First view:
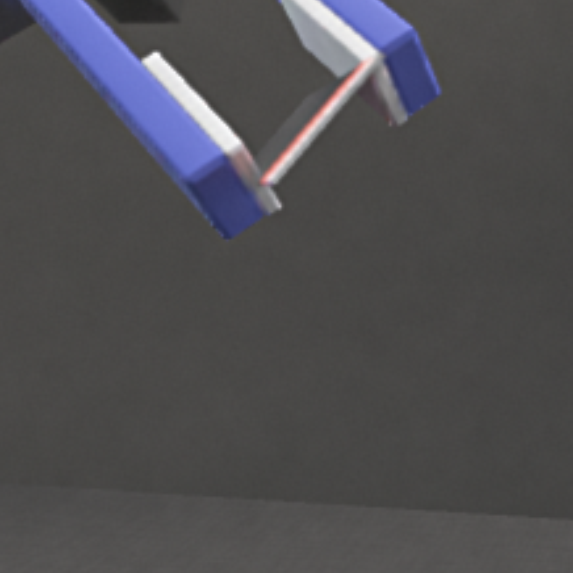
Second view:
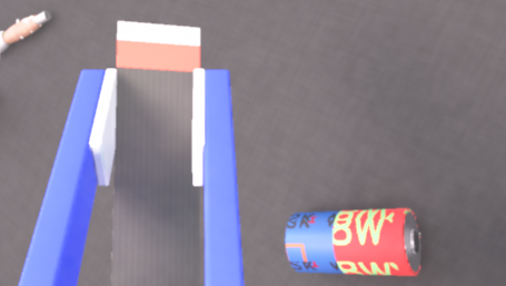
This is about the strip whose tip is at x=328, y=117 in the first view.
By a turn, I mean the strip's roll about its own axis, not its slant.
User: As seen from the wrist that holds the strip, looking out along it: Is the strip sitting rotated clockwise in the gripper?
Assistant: yes
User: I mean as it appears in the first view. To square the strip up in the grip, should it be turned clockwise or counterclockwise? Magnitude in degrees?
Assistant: clockwise, 15°
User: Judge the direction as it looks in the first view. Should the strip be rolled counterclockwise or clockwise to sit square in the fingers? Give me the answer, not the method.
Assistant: clockwise
